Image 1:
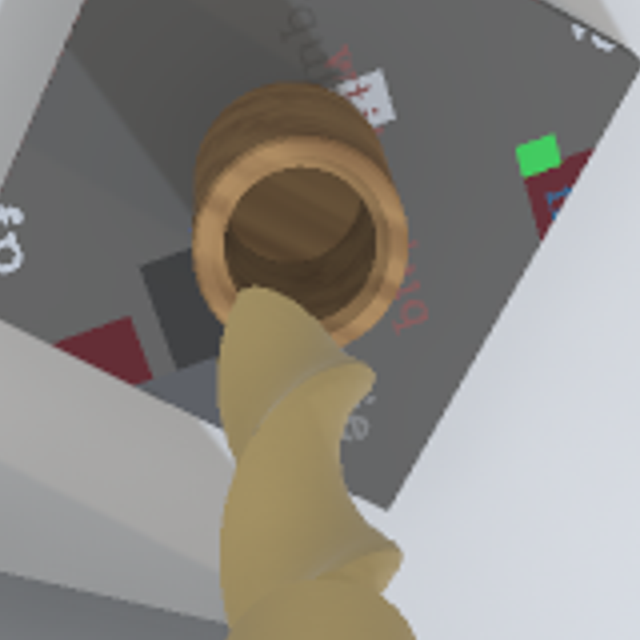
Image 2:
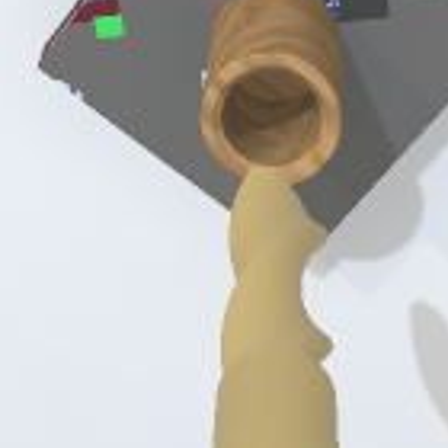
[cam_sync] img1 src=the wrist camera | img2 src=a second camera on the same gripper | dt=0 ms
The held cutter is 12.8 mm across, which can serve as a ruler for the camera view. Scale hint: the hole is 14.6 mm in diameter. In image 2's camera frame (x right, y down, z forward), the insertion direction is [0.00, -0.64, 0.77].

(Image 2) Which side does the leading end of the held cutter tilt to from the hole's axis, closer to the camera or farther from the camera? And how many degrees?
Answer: 5° farther
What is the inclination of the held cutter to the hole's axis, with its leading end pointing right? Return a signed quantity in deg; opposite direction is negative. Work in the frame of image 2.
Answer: -1
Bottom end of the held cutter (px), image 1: (292, 344)
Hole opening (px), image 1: (300, 249)
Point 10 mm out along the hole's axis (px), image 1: (304, 276)
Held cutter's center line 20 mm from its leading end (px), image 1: (300, 441)
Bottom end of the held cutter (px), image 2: (279, 206)
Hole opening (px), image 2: (271, 123)
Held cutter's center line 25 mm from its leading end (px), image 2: (278, 283)
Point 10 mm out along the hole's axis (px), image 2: (269, 152)
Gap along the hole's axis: 28.0 mm
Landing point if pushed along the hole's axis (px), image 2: (284, 118)
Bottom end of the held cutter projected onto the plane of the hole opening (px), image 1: (282, 261)
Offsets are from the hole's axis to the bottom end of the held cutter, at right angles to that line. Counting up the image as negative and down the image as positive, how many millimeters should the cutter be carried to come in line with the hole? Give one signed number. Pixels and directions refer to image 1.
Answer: -1.1 mm
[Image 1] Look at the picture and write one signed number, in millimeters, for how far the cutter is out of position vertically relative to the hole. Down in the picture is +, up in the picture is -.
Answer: +1.1 mm
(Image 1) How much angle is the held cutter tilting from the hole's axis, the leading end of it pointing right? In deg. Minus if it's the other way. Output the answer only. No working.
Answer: 0
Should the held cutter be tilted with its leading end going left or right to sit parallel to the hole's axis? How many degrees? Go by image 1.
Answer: 0°
